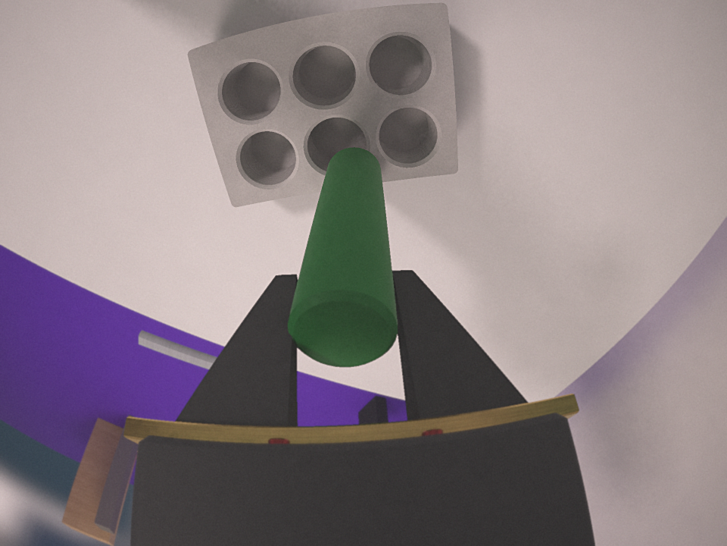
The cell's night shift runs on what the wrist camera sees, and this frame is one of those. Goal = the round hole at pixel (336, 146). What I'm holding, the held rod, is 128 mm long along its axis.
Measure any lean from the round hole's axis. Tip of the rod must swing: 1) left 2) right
1
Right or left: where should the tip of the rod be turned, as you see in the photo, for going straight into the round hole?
left
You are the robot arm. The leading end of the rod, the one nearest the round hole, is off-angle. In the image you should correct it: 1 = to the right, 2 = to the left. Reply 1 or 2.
2
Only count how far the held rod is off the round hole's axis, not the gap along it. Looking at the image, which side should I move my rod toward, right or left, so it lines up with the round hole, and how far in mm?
Left, 10.1 mm
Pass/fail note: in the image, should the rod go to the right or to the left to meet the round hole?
To the left
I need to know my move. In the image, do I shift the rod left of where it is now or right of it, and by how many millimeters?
Left of it, 10.1 mm
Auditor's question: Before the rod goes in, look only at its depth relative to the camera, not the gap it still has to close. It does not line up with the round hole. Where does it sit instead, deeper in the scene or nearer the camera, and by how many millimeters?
Deeper in the scene, 14.9 mm
